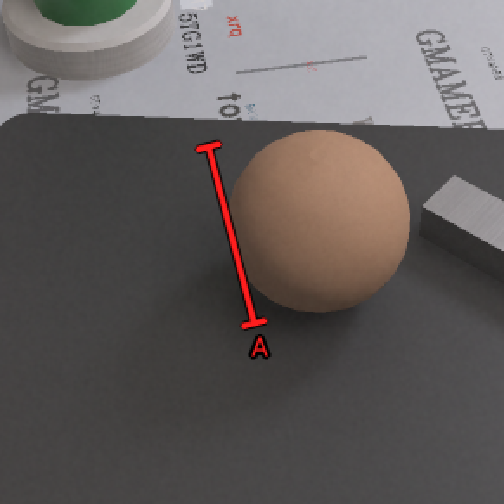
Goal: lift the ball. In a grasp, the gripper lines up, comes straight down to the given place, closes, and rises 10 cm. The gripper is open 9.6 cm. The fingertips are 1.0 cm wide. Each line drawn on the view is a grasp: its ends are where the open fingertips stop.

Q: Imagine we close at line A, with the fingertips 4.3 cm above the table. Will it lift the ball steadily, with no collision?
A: No
